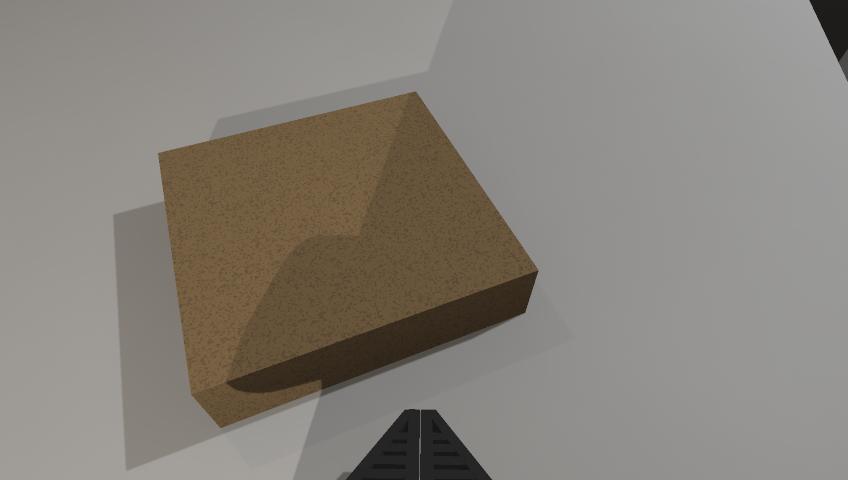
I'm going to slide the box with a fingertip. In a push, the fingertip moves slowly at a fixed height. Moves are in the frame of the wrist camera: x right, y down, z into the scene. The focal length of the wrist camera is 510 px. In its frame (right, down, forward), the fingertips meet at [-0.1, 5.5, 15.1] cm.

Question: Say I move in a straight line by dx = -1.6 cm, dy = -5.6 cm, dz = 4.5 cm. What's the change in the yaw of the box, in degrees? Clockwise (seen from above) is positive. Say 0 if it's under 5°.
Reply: -11

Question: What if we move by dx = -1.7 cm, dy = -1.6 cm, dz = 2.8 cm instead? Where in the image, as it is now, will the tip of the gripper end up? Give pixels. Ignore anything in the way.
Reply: [372, 349]

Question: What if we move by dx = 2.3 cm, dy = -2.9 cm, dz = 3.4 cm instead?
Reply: [483, 311]
